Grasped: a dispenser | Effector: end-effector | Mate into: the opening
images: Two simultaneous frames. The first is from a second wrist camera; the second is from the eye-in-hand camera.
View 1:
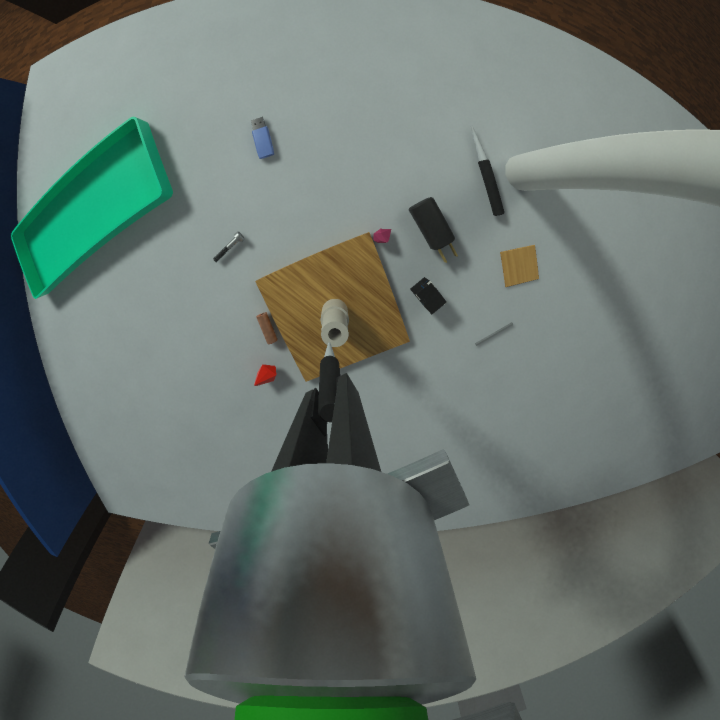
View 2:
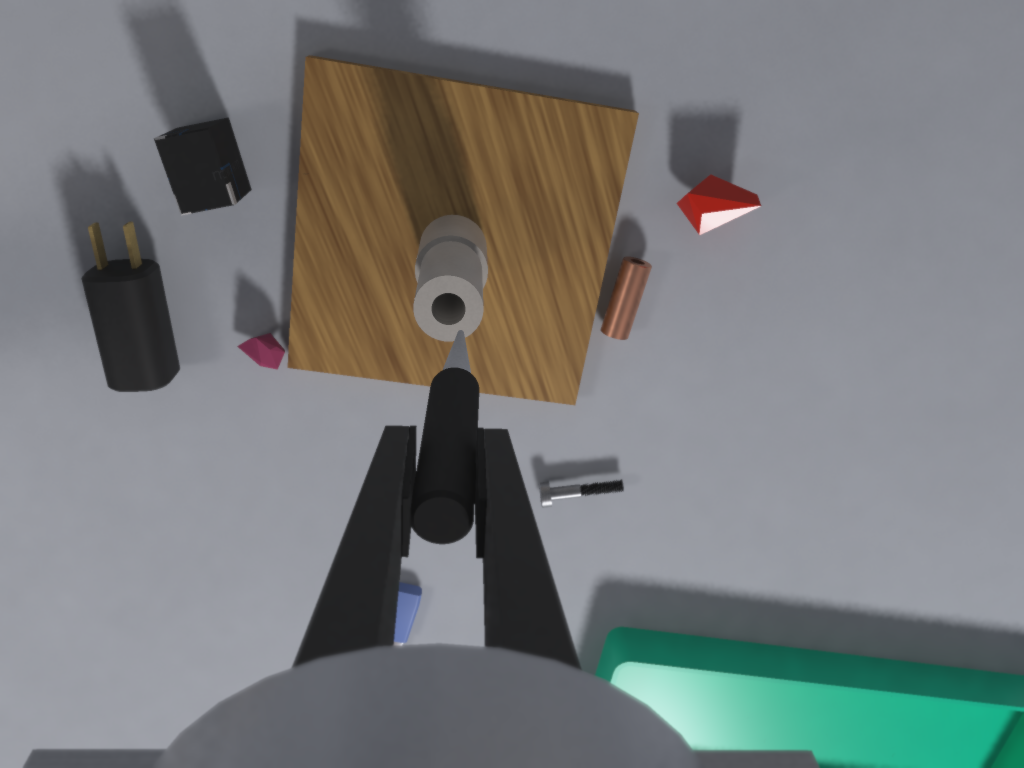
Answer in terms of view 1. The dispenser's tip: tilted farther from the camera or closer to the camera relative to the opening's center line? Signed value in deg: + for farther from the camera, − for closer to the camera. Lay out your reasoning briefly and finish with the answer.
If it were straight, the dispenser would be seen about 21° from end-on
It's seen about 20° from end-on
Its tail end leans 21 - 20 = 1° closer to the camera, so its tip points farther from the camera
So: 1
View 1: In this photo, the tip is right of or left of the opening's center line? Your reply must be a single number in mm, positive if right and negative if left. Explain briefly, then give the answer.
Tip at (329, 343), opening at (334, 334)
Gap along the axis ≈ 17.2 mm
Pushed straight in, it lands at (329, 335)
Its miss has a component of 5.1 px left
Scale that way ≈ 1.25 px/mm
Offset = 5.1 / 1.25 = 4.1 mm
So: -4.1
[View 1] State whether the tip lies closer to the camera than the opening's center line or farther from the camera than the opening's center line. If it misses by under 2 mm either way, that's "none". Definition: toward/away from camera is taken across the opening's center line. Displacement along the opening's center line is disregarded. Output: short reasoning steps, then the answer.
View 1: tip at (329, 343), opening at (334, 334)
View 2: tip at (460, 332), opening at (448, 309)
Let g be the gap along the axis, d the offset away from view 1's camera, and s the offset to the right in view 1
s ≈ -4.1 mm
In view 1 it looks 6.8 mm out along the axis: 0.33 g + 0.94 d + 0.02 s = 6.8
In view 2 it looks 6.7 mm out along the axis: 0.34 g - 0.83 d - 0.44 s = 6.7
Solving: g = 17.4 mm, d = 1.2 mm
So: none
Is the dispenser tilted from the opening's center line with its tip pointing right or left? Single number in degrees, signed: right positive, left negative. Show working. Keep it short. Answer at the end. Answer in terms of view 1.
Tip at (329, 343)
50 mm back along its center line: (329, 371)
If it were straight, that would be at (328, 372)
The difference has a component of 1.7 px right
At about 1.63 px/mm, that's 1.7 / 1.63 = 1.0 mm
Its tail end leans asin(1.0 / 50) = 1° that way, so its tip points left
So: -1
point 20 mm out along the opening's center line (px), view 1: (334, 343)
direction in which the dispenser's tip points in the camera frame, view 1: [-0.09, -0.41, 0.91]
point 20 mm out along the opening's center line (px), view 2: (446, 332)
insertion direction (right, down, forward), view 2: [-0.04, -0.42, 0.91]
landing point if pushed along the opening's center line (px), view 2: (461, 312)
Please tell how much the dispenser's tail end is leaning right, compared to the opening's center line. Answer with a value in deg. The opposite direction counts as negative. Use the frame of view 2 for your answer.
-1
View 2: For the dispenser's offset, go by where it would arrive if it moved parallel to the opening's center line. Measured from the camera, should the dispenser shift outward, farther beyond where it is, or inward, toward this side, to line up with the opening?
Inward
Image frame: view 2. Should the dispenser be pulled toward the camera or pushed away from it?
pulled
